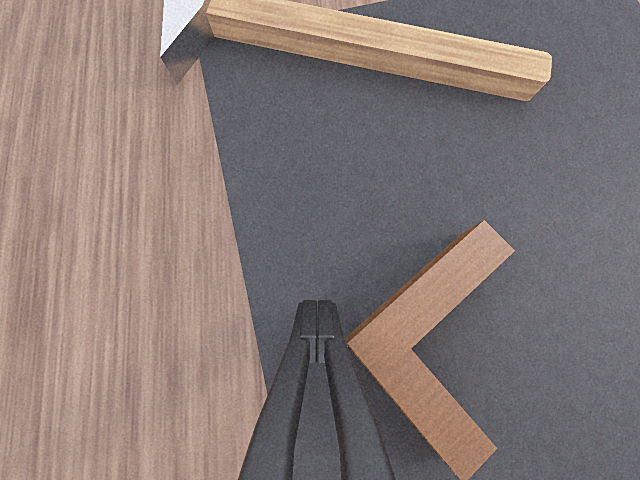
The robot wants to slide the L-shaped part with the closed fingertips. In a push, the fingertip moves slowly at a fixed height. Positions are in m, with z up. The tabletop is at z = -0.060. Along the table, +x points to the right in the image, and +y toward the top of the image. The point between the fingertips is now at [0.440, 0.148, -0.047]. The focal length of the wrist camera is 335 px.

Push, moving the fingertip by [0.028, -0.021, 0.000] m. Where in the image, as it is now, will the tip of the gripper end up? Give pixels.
[378, 359]

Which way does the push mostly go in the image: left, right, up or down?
right

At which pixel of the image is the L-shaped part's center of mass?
[425, 335]

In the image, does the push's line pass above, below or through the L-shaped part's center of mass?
Below it

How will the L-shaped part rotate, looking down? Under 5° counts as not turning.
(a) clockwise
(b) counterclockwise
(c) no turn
b
